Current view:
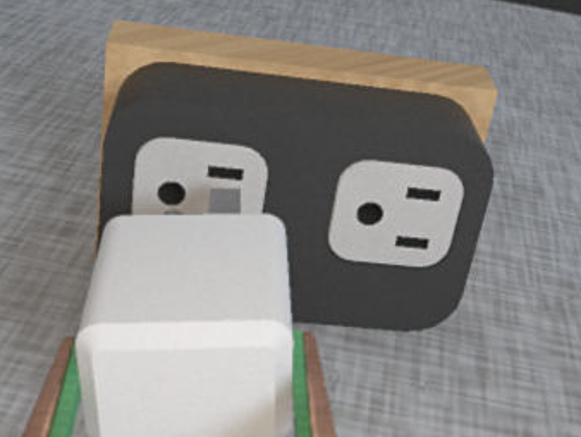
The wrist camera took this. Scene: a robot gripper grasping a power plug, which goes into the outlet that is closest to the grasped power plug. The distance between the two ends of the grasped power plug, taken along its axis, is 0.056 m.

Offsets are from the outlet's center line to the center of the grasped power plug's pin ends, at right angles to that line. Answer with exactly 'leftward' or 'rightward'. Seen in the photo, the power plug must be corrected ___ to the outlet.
leftward
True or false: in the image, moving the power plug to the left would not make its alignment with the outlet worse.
True
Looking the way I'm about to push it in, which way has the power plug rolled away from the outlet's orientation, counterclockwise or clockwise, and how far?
Counterclockwise, 8°.
